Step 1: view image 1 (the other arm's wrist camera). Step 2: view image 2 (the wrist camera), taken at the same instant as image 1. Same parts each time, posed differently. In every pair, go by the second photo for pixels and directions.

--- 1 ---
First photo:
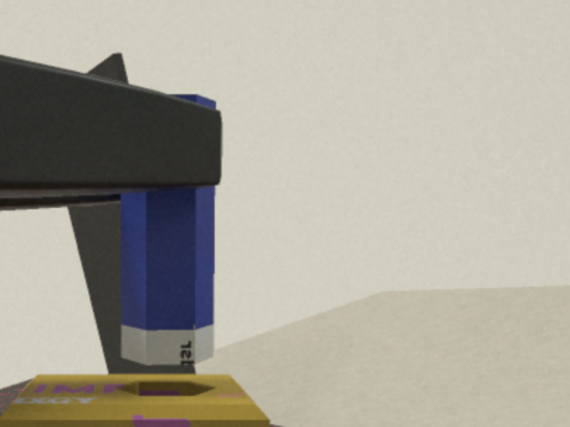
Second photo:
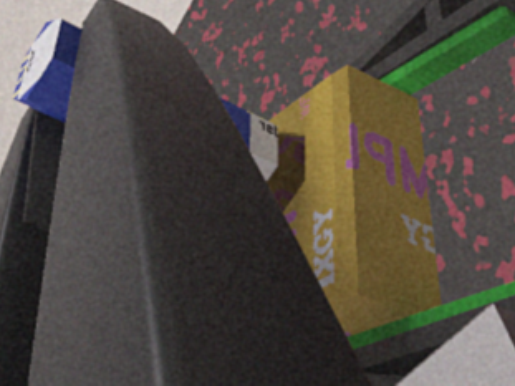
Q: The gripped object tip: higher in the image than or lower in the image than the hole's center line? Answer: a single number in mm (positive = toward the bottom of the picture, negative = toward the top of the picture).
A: 0
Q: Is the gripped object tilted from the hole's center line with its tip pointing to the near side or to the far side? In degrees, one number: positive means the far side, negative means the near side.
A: 3
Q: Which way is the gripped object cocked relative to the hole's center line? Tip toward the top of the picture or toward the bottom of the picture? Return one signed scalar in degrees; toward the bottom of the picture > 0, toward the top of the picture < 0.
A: 2
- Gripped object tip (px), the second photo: (251, 162)

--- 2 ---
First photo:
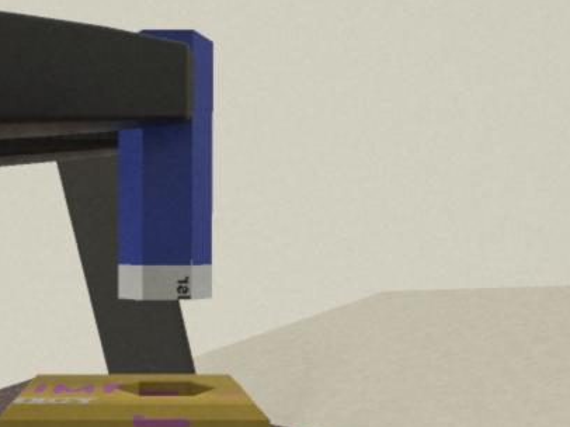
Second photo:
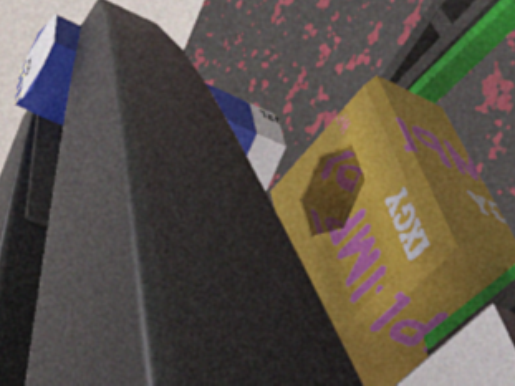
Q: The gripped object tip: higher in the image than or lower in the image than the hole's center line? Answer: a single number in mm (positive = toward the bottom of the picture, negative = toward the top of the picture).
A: 0
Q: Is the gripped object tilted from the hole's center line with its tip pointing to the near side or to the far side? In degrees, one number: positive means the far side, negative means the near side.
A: 0
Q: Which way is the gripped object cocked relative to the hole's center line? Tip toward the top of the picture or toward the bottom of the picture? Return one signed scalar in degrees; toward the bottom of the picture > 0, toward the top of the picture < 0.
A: 0
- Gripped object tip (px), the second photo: (258, 157)

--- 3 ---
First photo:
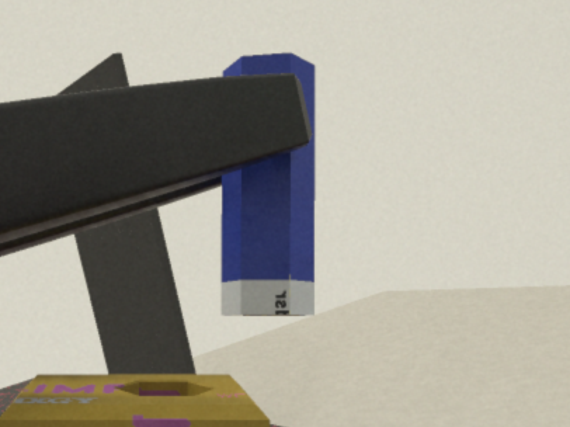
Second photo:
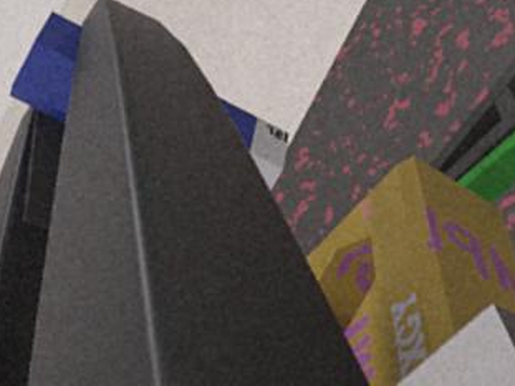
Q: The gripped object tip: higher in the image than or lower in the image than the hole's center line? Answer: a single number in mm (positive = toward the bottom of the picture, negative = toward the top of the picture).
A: -8
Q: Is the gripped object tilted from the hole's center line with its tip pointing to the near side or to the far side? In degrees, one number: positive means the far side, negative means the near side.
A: -3
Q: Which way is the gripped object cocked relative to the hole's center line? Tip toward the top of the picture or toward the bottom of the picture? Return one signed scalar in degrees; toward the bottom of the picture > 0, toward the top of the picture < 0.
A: -4
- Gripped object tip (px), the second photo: (265, 174)

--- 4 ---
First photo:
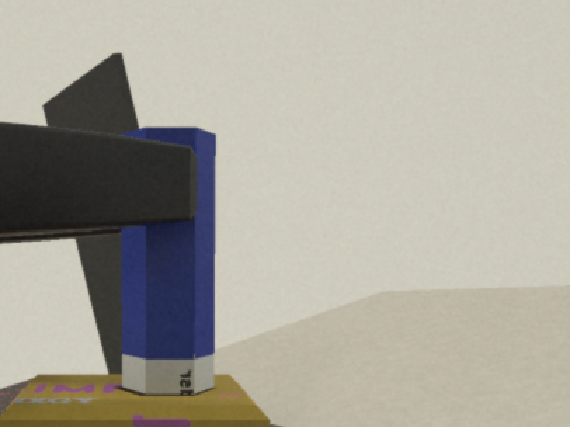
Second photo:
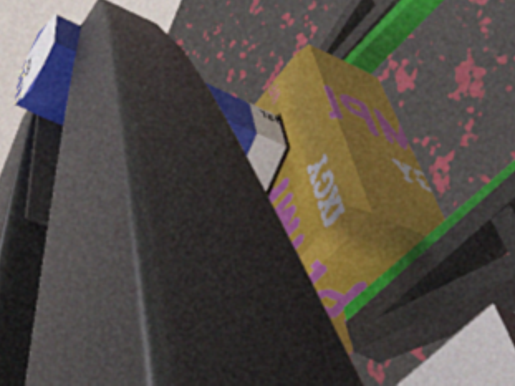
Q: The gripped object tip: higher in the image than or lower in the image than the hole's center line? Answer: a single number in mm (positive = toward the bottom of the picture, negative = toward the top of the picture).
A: 0
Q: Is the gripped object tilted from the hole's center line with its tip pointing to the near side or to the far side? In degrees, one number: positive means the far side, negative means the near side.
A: 0
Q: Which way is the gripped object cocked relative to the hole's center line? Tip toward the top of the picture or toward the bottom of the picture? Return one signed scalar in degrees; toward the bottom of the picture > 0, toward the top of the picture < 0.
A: 0
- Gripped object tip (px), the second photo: (258, 157)

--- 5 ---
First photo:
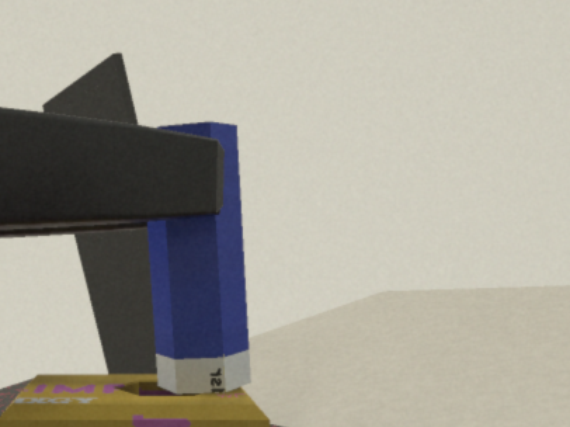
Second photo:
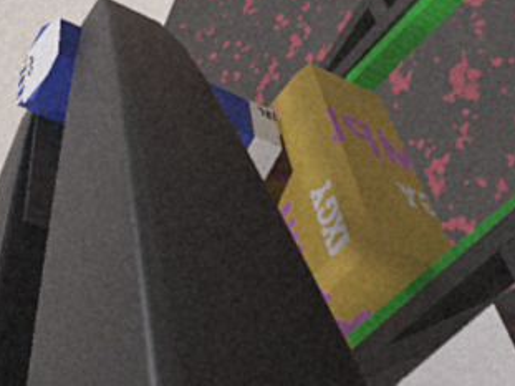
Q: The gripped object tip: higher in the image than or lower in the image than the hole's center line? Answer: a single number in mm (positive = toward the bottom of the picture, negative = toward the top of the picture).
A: -4
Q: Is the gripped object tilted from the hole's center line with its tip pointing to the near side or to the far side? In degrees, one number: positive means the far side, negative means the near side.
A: 4
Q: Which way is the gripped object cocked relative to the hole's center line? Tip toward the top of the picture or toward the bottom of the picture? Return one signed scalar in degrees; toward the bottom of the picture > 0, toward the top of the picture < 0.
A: -1
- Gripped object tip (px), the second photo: (253, 151)
